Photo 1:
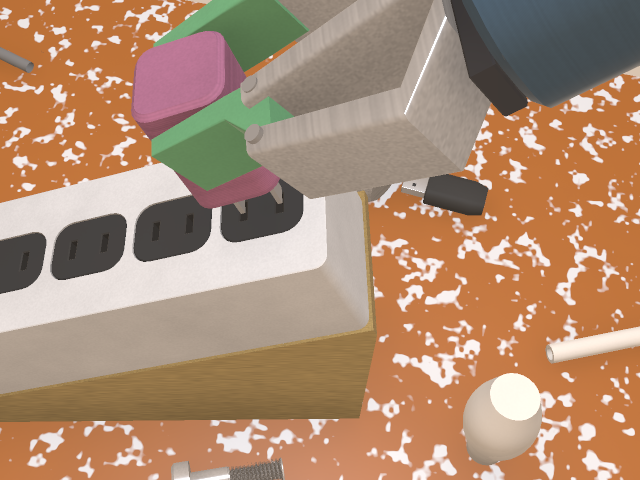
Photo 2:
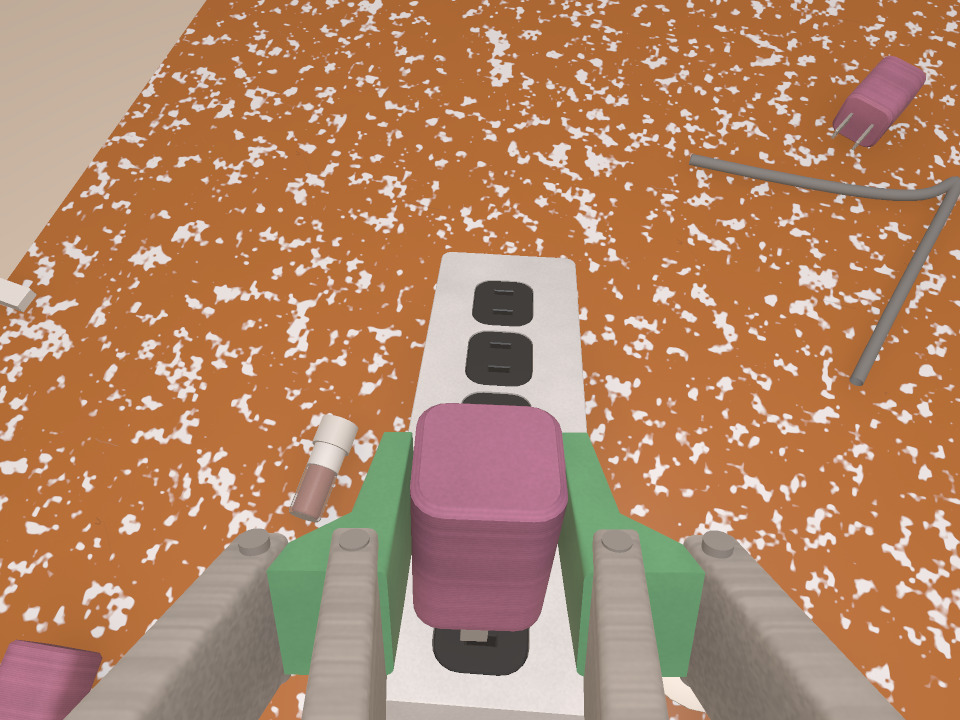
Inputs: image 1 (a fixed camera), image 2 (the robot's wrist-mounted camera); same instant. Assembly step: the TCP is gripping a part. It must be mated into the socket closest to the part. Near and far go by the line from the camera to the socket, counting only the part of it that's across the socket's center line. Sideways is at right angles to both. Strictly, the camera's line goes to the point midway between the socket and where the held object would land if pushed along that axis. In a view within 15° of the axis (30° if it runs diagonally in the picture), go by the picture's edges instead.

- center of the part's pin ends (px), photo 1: (261, 201)
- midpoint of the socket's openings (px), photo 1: (261, 206)
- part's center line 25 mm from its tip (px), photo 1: (230, 154)
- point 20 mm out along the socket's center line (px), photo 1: (236, 172)
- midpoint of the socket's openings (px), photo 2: (482, 615)
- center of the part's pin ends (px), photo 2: (473, 613)
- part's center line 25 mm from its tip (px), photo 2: (479, 558)
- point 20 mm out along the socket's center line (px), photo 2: (484, 572)
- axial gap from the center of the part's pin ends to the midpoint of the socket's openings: 6 mm
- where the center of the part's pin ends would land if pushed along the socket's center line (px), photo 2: (473, 624)
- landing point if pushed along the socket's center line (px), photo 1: (268, 210)
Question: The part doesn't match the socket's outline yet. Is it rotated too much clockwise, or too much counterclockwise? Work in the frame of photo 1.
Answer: It's rotated too much counterclockwise.
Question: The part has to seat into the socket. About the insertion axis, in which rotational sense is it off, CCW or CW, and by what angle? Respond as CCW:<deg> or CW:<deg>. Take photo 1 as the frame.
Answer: CCW:3.3
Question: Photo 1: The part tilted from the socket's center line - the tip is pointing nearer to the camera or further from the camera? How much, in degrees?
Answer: nearer, 1.2°
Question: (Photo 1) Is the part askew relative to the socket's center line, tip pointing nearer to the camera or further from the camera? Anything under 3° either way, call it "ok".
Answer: ok
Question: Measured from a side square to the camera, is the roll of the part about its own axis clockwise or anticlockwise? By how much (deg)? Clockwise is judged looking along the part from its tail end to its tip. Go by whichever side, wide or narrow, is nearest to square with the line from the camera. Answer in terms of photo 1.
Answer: clockwise, 24.4°
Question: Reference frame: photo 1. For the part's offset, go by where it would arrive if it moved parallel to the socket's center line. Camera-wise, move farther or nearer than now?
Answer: Farther
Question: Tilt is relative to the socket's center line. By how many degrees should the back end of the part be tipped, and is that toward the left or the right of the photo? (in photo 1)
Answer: 1.6°, toward the left.
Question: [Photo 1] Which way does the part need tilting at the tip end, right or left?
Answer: Right
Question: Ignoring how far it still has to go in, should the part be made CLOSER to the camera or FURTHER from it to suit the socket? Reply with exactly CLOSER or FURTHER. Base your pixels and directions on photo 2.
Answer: FURTHER
